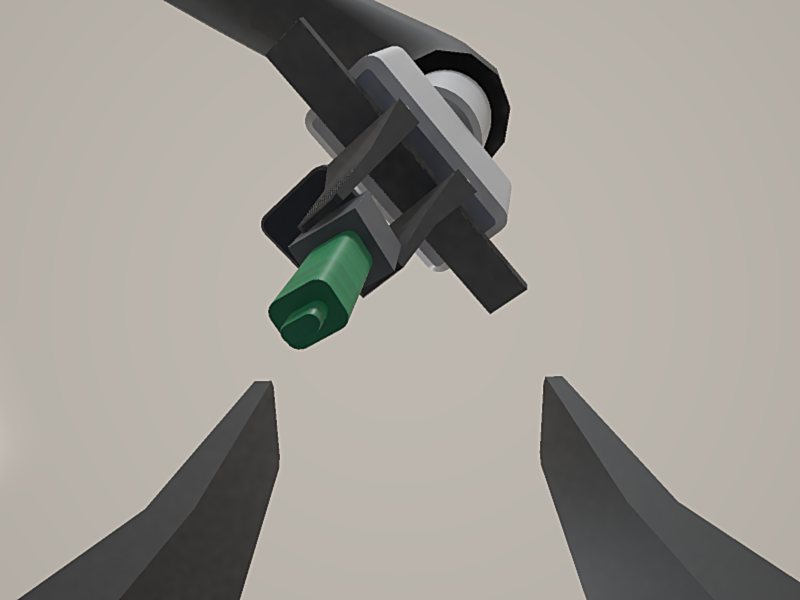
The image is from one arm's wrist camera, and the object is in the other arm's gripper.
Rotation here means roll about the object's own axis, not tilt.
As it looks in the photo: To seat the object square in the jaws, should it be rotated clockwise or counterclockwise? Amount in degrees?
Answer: 10° counterclockwise
